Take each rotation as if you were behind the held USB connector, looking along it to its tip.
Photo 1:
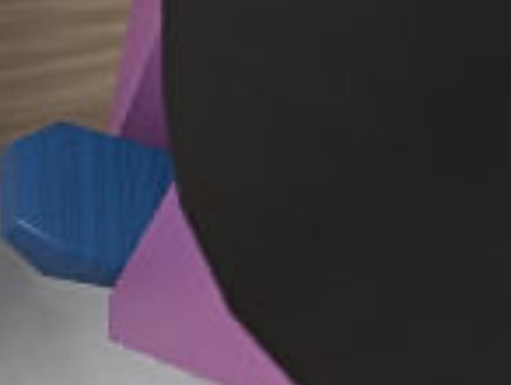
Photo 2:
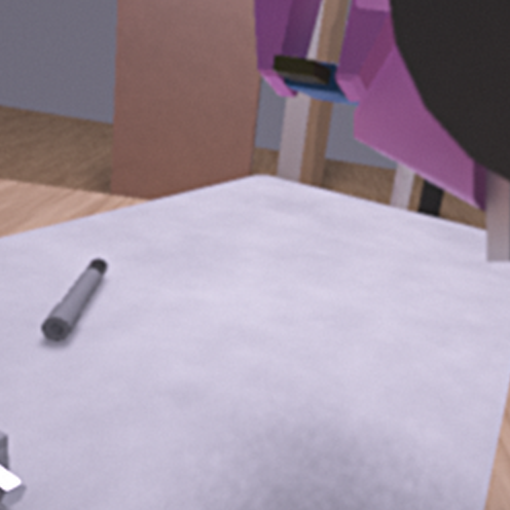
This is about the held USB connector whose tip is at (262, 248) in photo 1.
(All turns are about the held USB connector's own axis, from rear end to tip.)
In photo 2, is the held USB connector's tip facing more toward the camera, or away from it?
Toward
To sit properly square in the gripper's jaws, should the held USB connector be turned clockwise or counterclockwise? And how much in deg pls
Clockwise, 4°
